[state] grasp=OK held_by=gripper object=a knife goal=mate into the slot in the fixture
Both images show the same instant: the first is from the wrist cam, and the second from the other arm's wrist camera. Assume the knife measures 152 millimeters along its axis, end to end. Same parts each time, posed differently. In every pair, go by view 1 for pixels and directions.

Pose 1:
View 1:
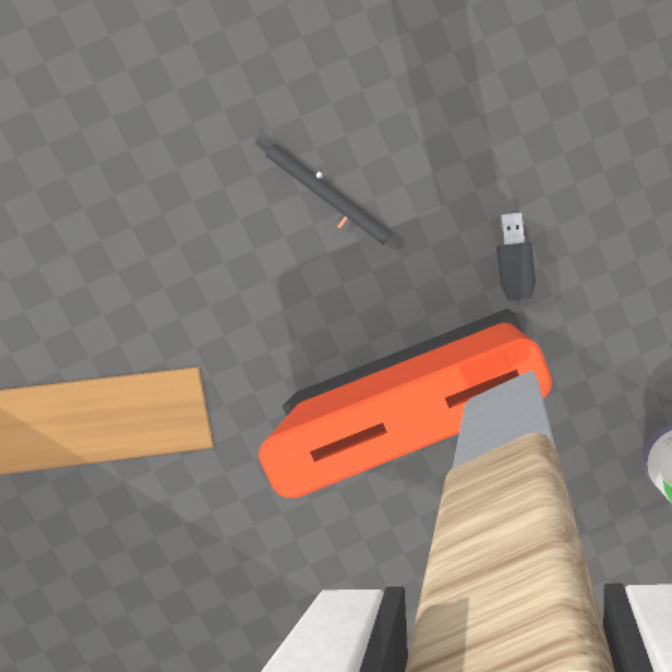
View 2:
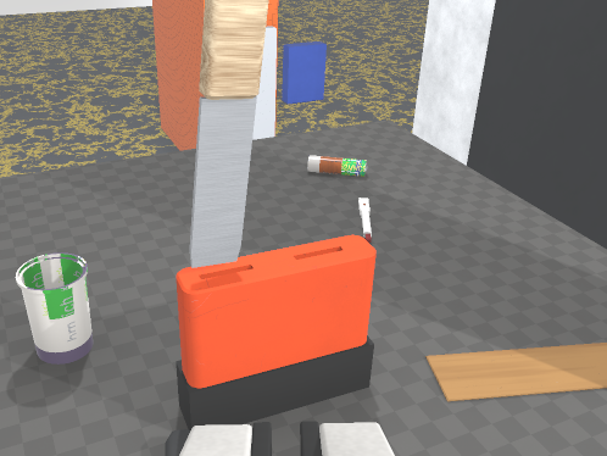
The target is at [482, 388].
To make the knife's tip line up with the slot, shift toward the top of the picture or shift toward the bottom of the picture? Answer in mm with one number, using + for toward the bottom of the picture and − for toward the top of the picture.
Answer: 2
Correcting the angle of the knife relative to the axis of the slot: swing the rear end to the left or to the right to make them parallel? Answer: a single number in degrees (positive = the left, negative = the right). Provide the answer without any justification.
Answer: -6

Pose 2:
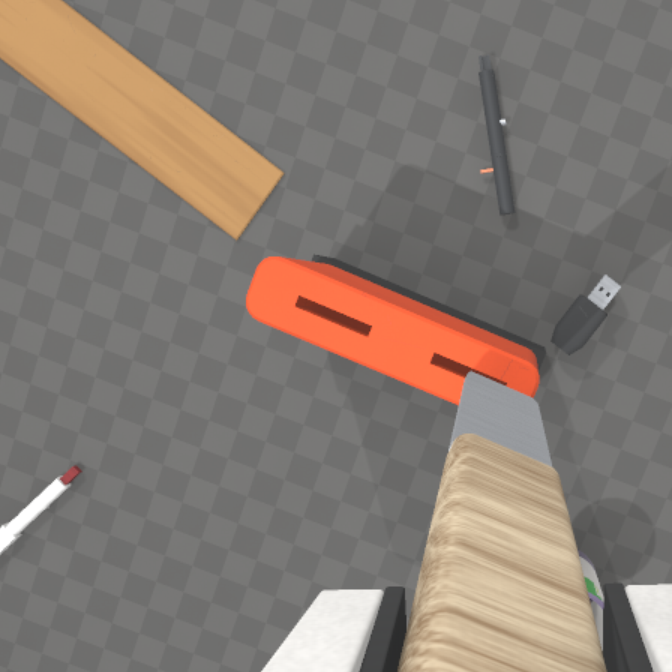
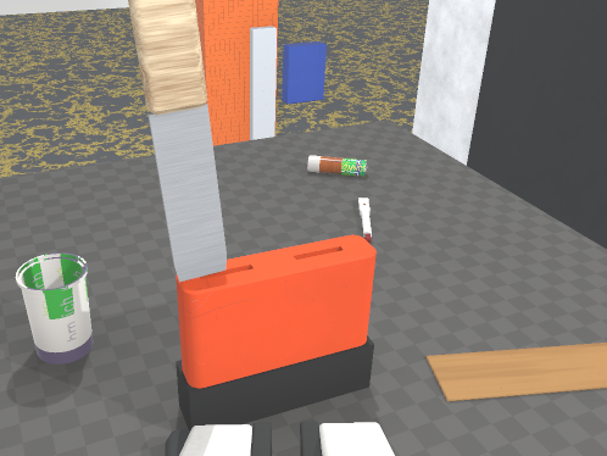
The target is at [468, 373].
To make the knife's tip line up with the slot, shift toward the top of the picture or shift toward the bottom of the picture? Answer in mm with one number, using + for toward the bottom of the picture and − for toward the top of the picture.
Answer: -4
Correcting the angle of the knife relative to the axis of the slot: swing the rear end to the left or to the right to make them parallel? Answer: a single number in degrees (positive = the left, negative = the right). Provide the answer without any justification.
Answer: 2

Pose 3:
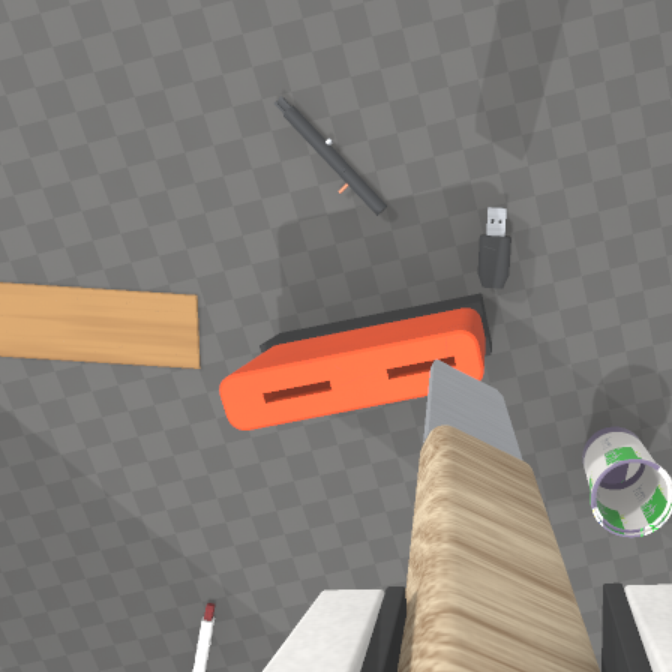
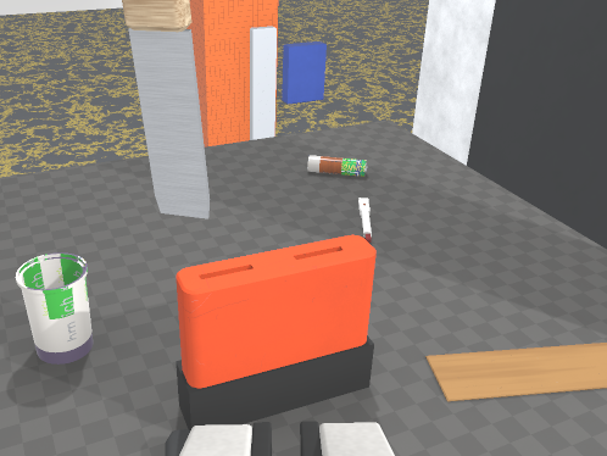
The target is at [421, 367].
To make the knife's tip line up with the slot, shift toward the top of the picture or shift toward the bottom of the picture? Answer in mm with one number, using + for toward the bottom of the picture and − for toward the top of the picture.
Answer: 5
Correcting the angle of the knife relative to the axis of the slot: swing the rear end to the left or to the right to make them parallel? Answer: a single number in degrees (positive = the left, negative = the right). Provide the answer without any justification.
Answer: 4

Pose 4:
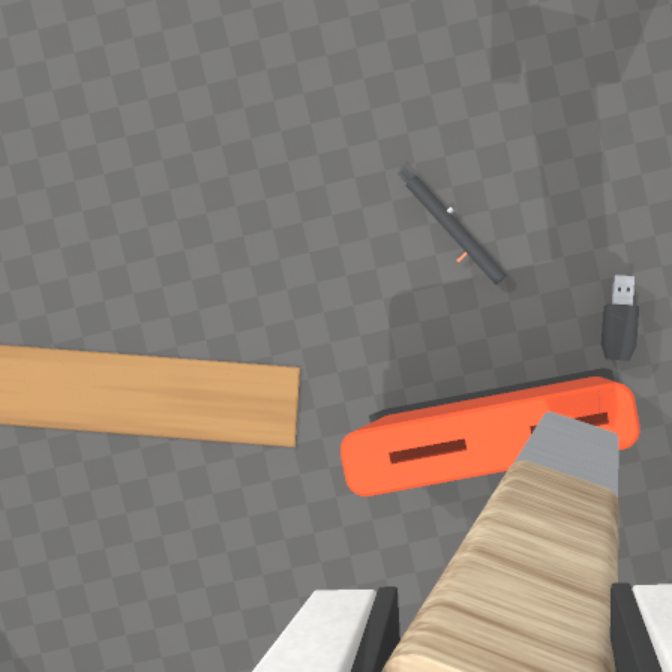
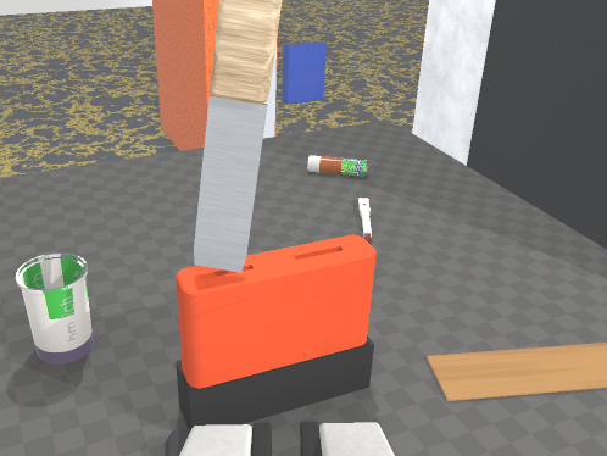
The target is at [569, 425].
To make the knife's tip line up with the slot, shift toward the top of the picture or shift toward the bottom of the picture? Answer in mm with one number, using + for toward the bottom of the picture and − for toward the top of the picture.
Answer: 1
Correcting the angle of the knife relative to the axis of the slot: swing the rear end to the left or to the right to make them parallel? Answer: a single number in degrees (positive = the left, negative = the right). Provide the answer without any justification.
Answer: -8

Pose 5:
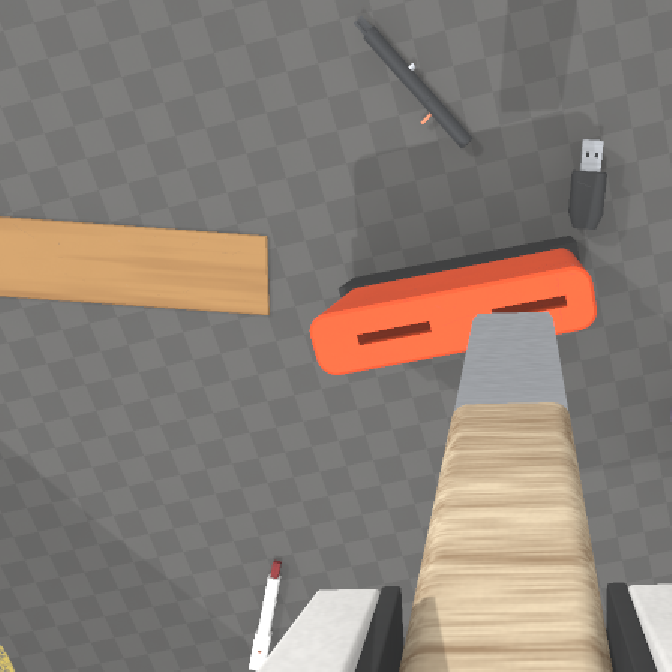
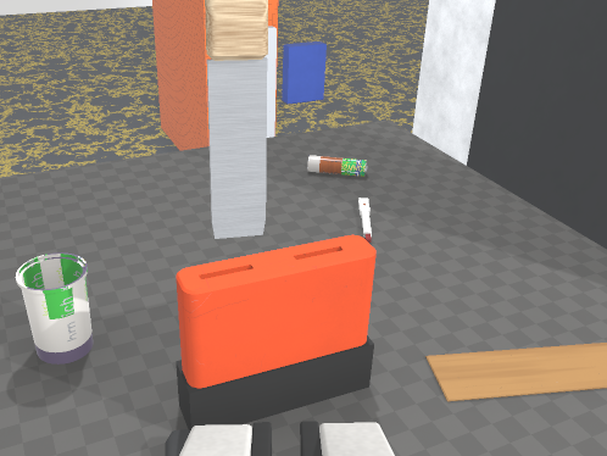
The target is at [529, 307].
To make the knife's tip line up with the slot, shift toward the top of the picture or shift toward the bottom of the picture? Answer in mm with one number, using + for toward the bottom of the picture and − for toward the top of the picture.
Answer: 2
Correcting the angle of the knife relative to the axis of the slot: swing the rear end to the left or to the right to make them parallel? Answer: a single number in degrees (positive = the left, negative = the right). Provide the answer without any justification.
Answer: -1

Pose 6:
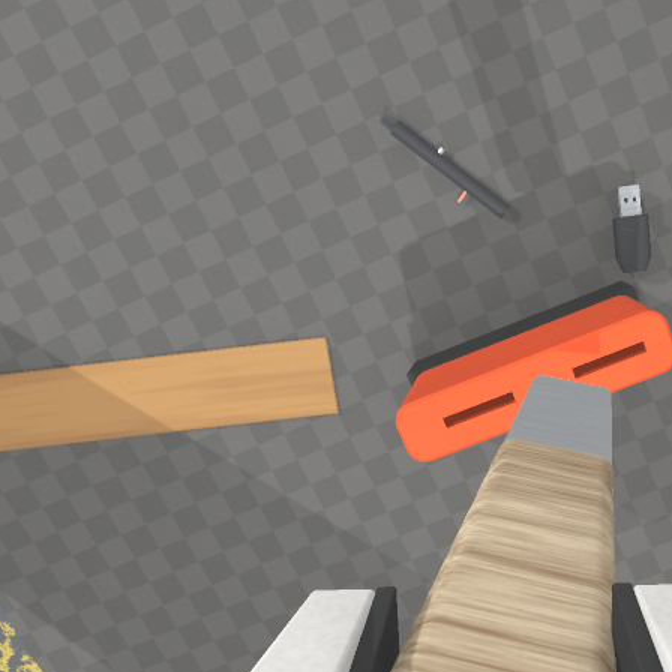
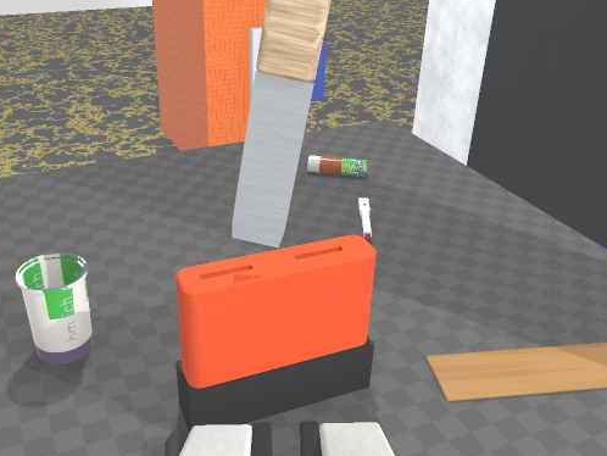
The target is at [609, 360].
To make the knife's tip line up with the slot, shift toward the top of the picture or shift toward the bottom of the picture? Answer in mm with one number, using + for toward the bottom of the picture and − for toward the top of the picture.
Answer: -5
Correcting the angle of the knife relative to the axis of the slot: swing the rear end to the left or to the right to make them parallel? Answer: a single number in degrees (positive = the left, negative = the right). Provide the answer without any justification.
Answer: -8
